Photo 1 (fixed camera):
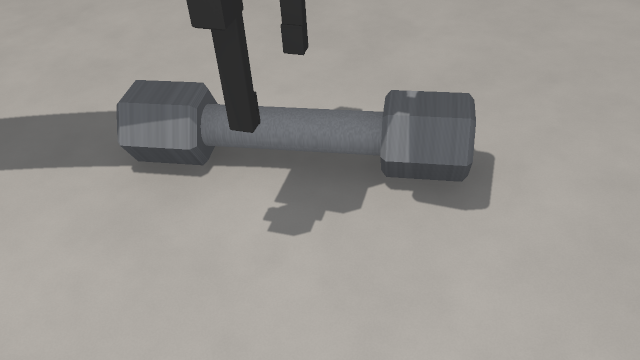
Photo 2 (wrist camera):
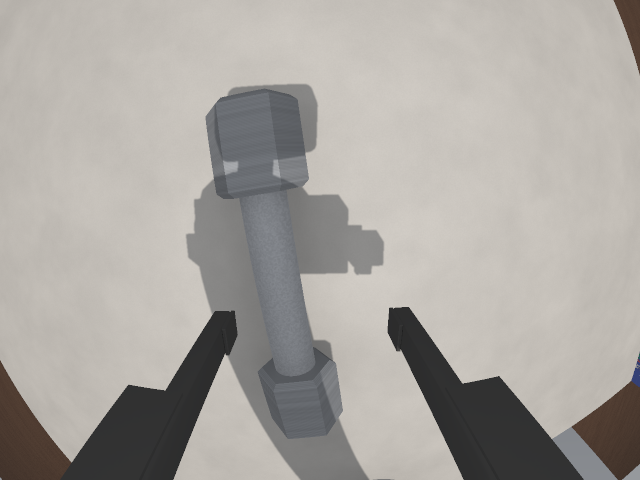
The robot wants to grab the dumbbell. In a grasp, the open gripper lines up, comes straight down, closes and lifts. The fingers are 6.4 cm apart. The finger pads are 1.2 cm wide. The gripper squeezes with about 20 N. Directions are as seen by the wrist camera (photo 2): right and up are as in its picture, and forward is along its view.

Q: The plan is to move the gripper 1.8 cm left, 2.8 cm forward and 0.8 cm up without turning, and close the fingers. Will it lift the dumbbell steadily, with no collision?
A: No
